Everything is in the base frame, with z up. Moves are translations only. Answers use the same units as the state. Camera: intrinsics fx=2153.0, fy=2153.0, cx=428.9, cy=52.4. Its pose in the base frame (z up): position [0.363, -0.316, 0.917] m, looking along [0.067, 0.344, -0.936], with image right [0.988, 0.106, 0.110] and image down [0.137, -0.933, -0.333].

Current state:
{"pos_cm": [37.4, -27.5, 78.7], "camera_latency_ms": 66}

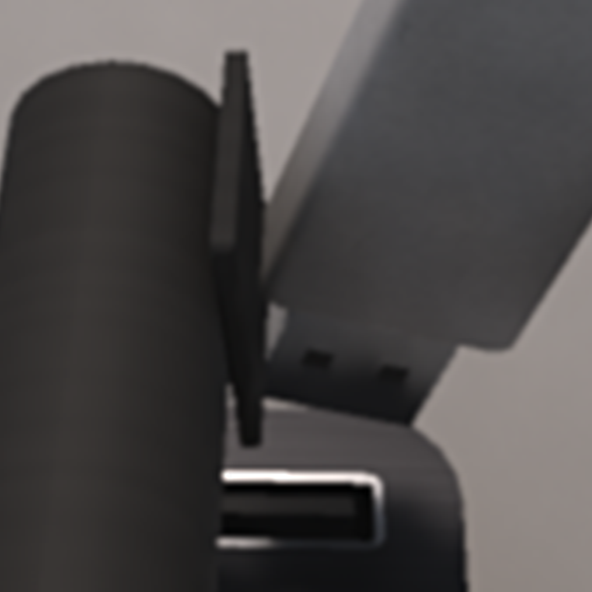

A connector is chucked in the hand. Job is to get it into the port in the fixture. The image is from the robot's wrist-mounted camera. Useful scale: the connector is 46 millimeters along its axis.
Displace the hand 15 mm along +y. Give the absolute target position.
[37.4, -26.0, 78.7]
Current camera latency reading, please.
66 ms
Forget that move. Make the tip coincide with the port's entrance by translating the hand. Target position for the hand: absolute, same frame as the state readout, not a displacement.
[37.3, -28.3, 77.9]
